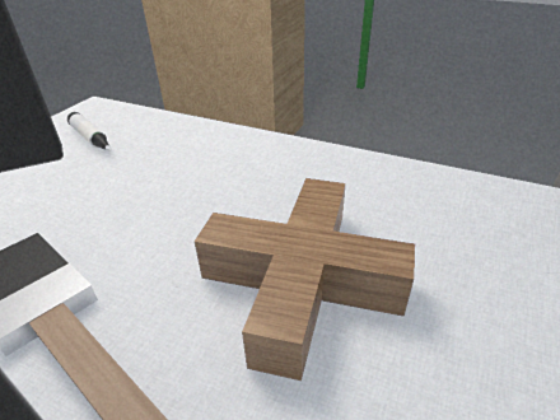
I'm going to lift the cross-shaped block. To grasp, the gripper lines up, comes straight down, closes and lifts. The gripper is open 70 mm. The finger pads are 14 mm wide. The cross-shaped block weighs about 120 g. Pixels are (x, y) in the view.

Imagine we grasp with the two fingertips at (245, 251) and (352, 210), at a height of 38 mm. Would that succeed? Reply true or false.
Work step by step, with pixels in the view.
Way in: clear.
Between the pads: nothing. They close 7 mm short of it.
Answer: false
